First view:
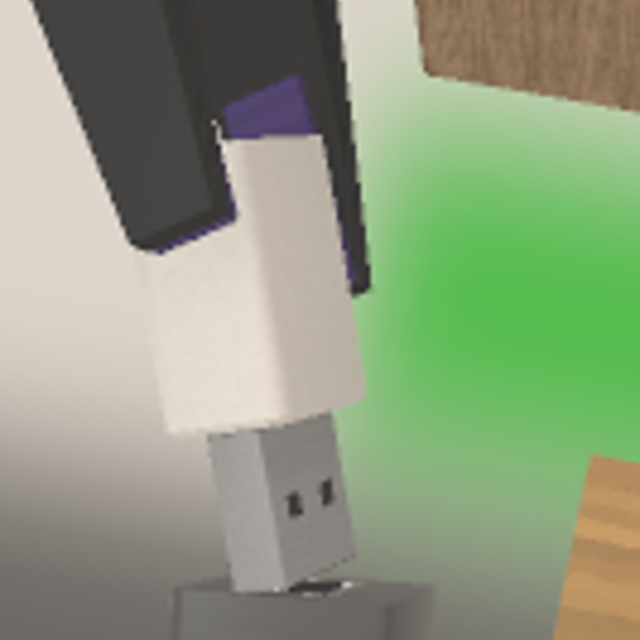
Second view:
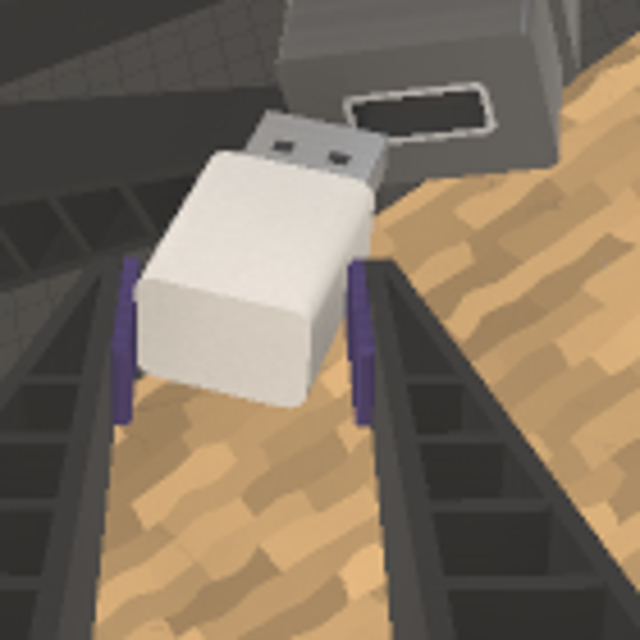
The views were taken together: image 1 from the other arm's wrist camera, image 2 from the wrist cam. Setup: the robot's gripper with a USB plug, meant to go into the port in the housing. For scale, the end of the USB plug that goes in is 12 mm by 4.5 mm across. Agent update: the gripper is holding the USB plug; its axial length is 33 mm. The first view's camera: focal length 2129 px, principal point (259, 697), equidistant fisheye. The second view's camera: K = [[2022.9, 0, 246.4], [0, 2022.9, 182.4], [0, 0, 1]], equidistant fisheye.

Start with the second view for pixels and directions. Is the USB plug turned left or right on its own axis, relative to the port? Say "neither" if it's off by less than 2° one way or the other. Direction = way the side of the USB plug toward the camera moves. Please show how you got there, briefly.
Across its tip, its midline runs from (266, 128) to (387, 154)
Matched to the port, that would run from (267, 143) to (386, 139)
So it's rolled about 16° right
Answer: right
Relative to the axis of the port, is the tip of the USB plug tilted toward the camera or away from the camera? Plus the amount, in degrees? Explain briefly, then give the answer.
Tip at (326, 141)
30 mm back along its center line: (229, 326)
If it were straight, that would be at (287, 378)
The difference has a component of 36.2 px toward the camera
At about 7.79 px/mm, that's 36.2 / 7.79 = 4.6 mm
Its tail end leans asin(4.6 / 30) = 9° that way, so its tip points away from the camera
Answer: away, 9°
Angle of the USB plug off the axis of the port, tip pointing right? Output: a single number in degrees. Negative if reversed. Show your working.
Tip at (326, 141)
30 mm back along its center line: (229, 326)
If it were straight, that would be at (287, 378)
The difference has a component of 63.3 px left
At about 11.88 px/mm, that's 63.3 / 11.88 = 5.3 mm
Its tail end leans asin(5.3 / 30) = 10° that way, so its tip points right
Answer: 10
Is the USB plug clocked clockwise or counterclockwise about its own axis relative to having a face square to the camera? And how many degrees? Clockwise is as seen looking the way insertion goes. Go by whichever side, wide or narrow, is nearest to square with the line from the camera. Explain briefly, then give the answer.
Across its tip, its midline runs from (266, 128) to (387, 154)
Square to the camera, that would run from (270, 112) to (382, 170)
So it's rolled about 19° counterclockwise
Answer: counterclockwise, 19°
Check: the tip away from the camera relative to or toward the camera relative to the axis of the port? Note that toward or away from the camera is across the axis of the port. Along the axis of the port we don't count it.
away
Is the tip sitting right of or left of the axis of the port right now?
left
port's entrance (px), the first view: (311, 586)
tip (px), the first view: (297, 575)
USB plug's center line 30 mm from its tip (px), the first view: (228, 182)
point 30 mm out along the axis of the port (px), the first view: (332, 211)
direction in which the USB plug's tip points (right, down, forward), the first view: [0.17, 0.97, 0.19]
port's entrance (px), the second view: (419, 115)
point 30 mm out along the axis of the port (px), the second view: (392, 352)
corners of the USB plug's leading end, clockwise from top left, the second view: (267, 108), (389, 134), (385, 173), (264, 147)
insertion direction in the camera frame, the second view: [0.14, -0.69, 0.71]
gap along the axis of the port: 1.4 mm
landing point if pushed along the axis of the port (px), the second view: (327, 131)
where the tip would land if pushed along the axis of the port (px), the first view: (296, 594)
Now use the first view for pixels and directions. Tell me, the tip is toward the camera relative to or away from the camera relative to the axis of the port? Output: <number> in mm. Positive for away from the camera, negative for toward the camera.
-9.1
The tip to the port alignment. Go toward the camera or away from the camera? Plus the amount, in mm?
away, 9.1 mm
